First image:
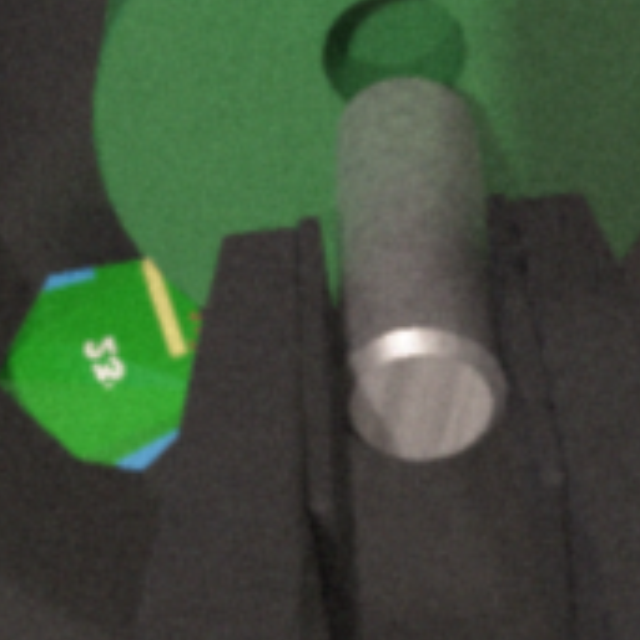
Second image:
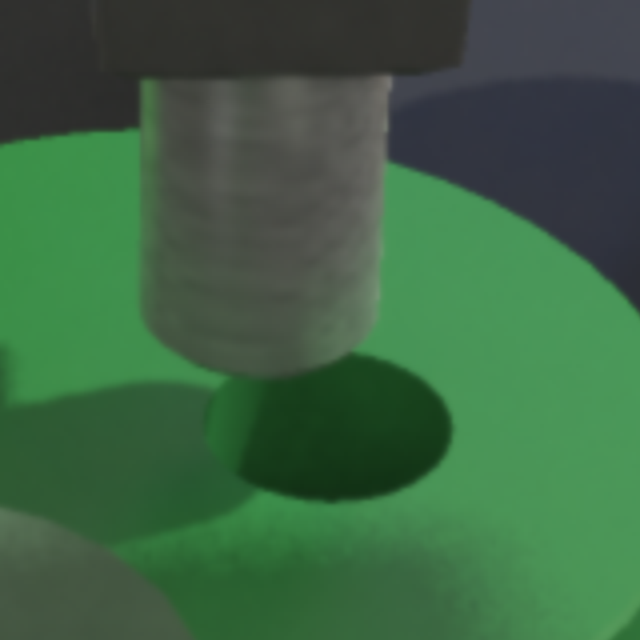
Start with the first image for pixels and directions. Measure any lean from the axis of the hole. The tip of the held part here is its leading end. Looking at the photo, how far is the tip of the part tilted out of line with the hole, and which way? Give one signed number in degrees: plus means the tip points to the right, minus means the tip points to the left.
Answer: 2°
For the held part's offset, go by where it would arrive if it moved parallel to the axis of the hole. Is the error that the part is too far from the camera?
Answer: Yes
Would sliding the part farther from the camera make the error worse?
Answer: Yes
